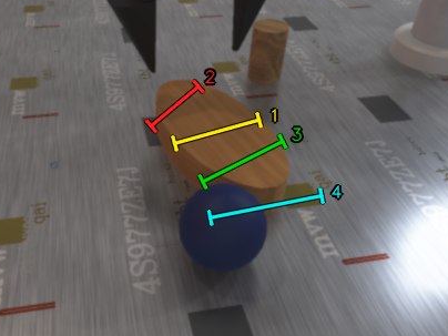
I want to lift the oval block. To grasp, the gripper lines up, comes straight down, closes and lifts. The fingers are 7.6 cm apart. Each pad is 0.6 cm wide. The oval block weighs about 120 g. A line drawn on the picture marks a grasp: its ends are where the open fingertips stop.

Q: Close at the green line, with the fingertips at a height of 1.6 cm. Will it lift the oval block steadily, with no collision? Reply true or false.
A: true
